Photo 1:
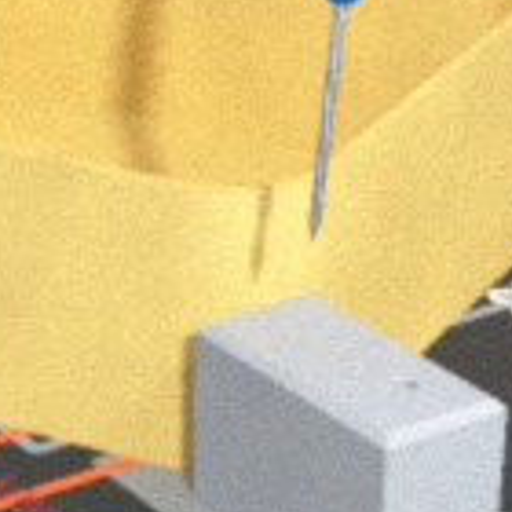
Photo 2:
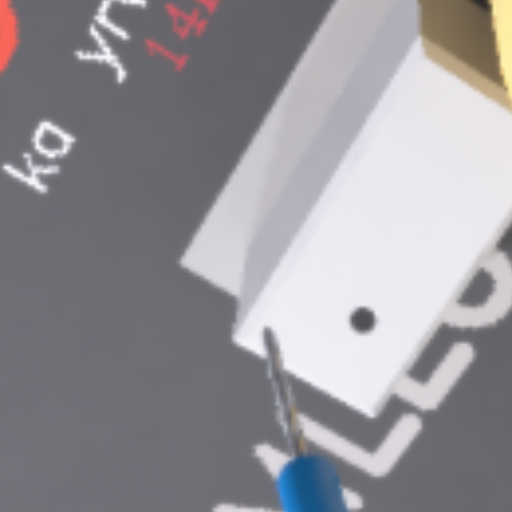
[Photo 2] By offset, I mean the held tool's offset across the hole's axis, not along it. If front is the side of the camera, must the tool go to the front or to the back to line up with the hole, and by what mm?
To the back, 11.1 mm.

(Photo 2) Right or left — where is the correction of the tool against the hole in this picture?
Right

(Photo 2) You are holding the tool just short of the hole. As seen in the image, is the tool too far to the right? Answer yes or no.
No

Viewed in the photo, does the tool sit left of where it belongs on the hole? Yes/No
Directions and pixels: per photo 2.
Yes

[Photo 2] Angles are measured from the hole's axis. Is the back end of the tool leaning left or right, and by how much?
Right, 10.5°

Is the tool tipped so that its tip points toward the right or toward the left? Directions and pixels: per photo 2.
Its tip points toward the left.
